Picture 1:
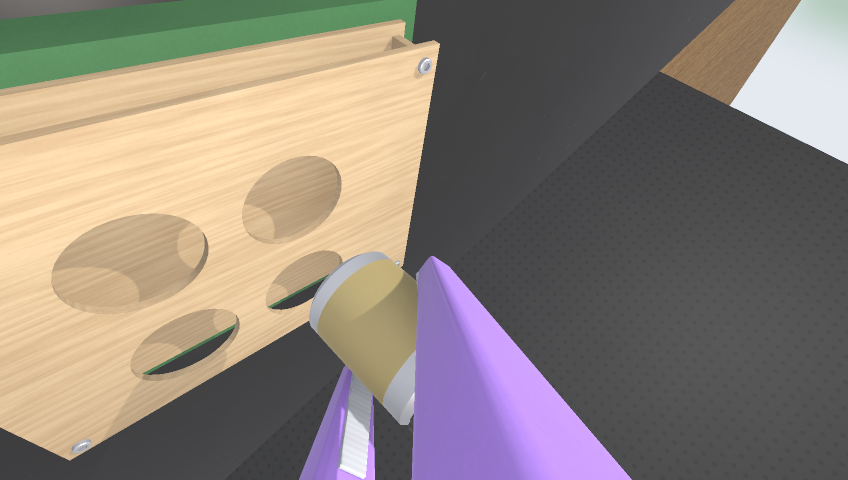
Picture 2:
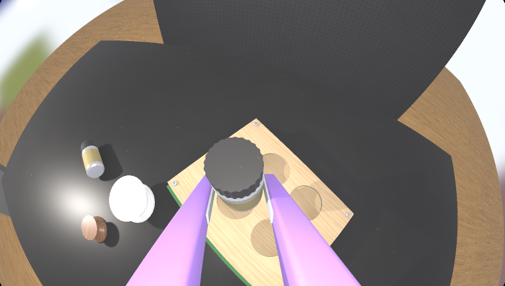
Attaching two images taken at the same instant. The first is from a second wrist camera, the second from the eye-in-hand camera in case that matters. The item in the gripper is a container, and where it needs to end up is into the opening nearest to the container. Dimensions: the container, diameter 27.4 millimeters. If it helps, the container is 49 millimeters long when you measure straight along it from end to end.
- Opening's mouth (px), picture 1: (295, 202)
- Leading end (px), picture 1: (347, 288)
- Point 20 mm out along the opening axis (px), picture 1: (331, 243)
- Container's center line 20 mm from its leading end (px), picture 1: (397, 336)
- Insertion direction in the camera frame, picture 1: [-0.65, -0.63, 0.43]
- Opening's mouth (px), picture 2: (236, 200)
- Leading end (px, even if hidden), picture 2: (242, 192)
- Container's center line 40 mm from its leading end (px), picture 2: (235, 170)
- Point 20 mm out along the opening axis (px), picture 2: (235, 195)
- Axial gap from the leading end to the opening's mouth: 34 mm
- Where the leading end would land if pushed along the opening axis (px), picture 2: (241, 201)
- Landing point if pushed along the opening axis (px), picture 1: (285, 213)

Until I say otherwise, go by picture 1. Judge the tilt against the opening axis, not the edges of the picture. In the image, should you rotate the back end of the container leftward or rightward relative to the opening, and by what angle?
Leftward, 5°

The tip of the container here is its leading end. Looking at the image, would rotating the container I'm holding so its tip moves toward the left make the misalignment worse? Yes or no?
Yes

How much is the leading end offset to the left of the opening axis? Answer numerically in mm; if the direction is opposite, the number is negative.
+5

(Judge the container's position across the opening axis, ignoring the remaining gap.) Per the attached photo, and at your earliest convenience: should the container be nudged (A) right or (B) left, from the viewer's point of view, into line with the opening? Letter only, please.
A

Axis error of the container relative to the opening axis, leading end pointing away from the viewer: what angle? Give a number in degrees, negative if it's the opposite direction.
+1

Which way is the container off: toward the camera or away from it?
Away from the camera, 1 mm.
